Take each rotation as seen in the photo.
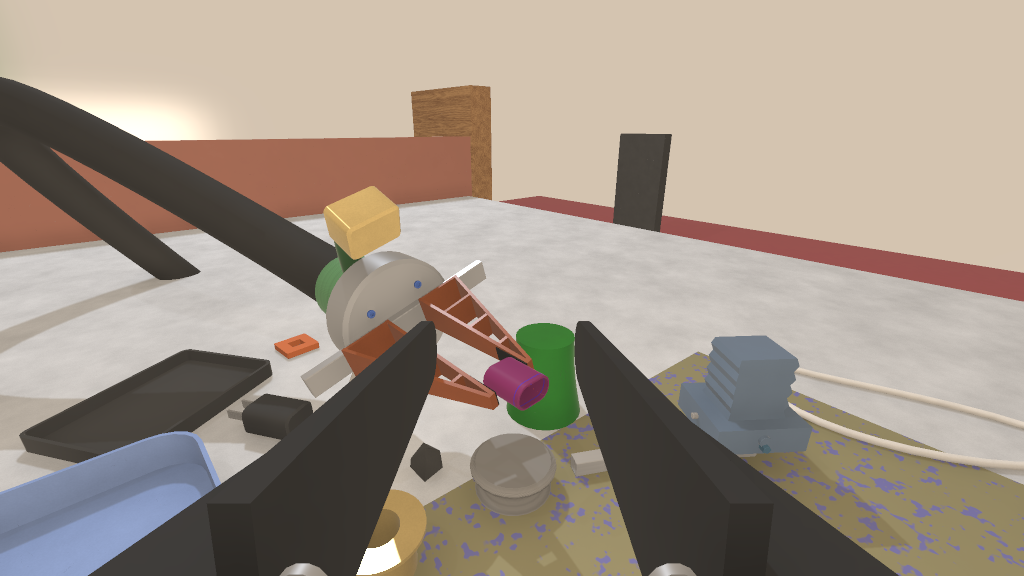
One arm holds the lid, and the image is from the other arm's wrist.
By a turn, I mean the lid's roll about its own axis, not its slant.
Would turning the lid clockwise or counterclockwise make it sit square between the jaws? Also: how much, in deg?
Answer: counterclockwise, 17°
